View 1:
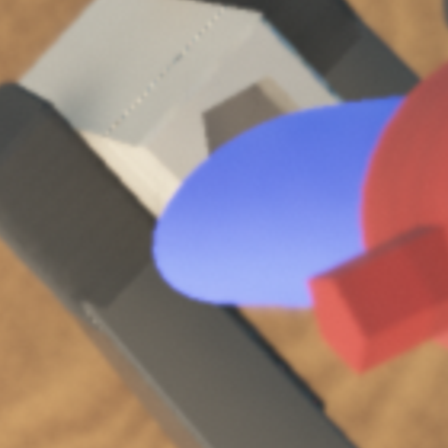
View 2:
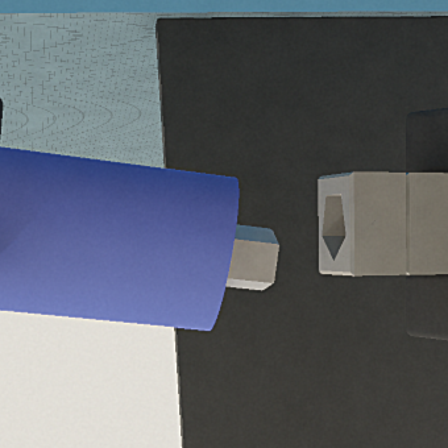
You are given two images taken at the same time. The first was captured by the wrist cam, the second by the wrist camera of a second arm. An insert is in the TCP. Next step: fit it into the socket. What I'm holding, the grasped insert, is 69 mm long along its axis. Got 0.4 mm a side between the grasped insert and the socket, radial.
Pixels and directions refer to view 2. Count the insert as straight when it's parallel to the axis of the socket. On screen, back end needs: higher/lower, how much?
Lower, 7°
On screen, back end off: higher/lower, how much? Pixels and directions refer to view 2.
Higher, 7°
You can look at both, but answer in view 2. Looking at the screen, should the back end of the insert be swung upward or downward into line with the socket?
downward
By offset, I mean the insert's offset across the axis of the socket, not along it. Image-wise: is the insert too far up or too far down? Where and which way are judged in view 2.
Too far down
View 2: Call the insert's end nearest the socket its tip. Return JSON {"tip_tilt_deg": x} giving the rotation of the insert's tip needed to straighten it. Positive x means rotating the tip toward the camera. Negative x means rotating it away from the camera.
{"tip_tilt_deg": -4}
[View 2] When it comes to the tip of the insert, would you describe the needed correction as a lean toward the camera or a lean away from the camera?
Away
